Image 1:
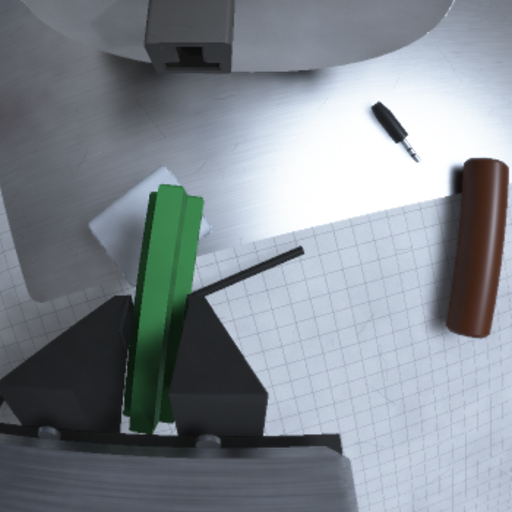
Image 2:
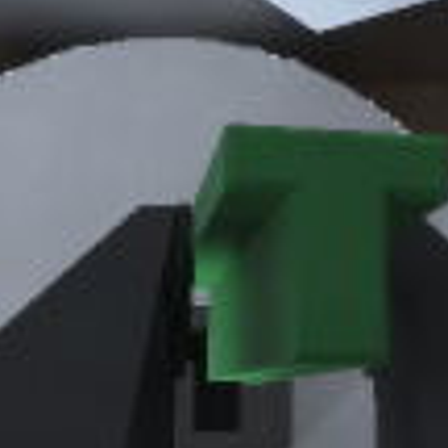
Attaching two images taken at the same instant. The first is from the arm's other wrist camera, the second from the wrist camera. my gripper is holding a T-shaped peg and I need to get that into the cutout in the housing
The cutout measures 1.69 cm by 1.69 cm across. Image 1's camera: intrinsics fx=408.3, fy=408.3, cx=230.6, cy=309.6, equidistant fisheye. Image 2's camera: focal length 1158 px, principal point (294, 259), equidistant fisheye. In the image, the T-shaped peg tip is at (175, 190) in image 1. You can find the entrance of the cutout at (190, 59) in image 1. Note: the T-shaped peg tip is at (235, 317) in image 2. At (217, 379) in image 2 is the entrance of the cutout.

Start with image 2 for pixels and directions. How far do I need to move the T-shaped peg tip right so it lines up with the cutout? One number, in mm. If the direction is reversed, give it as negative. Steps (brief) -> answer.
Leading end at (235, 317), cutout at (217, 379)
Gap along the axis ≈ 41.3 mm
Pushed straight in, it lands at (232, 370)
Its miss has a component of 14.4 px right
Scale that way ≈ 6.08 px/mm
Offset = 14.4 / 6.08 = 2.4 mm
Final answer: -2.4
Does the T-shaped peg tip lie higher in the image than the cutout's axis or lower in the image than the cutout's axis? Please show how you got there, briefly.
Leading end at (235, 317), cutout at (217, 379)
Gap along the axis ≈ 41.3 mm
Pushed straight in, it lands at (232, 370)
Its miss has a component of 9.6 px up in the image
Scale that way ≈ 6.05 px/mm
Offset = 9.6 / 6.05 = 1.6 mm
Final answer: Higher
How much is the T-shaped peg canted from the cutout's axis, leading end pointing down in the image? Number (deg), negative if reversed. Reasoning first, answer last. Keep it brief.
Leading end at (235, 317)
50 mm back along its center line: (295, 276)
If it were straight, that would be at (242, 199)
The difference has a component of 73.8 px down in the image
At about 11.1 px/mm, that's 73.8 / 11.1 = 6.6 mm
Its rear end leans asin(6.6 / 50) = 8° that way, so its leading end points up in the image
Final answer: -8
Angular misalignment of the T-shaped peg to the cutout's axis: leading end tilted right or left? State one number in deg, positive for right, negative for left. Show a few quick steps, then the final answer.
Leading end at (235, 317)
50 mm back along its center line: (295, 276)
If it were straight, that would be at (242, 199)
The difference has a component of 53.1 px right
At about 11.42 px/mm, that's 53.1 / 11.42 = 4.6 mm
Its rear end leans asin(4.6 / 50) = 5° that way, so its leading end points left
Final answer: -5
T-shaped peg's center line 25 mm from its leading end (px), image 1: (162, 274)
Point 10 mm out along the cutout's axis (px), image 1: (188, 88)
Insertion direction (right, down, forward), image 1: [0.04, -0.98, -0.20]
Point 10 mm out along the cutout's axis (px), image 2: (217, 369)
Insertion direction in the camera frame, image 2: [-0.06, 0.25, 0.97]
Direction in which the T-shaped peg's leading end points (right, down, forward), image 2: [-0.15, 0.12, 0.98]
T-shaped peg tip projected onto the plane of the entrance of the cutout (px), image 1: (183, 61)
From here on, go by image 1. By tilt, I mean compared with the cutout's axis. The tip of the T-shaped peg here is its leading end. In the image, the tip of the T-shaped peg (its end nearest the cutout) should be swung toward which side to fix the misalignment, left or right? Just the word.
left
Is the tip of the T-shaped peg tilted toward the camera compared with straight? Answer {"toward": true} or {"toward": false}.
{"toward": false}
